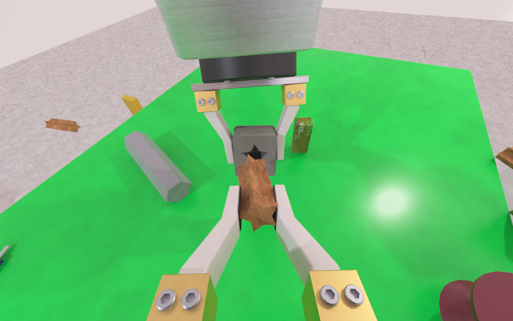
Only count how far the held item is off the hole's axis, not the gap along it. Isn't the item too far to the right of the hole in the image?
No
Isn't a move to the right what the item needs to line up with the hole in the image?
Yes
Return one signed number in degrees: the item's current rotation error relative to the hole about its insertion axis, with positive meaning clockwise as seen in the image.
-16
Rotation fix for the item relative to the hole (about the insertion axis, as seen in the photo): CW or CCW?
CW
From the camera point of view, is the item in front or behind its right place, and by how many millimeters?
In front, 2.3 mm
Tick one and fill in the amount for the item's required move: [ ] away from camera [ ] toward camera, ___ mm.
Away from camera, 2.3 mm
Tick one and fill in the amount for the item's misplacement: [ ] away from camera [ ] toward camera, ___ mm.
Toward camera, 2.3 mm
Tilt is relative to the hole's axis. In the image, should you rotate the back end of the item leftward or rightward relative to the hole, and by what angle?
Leftward, 4°
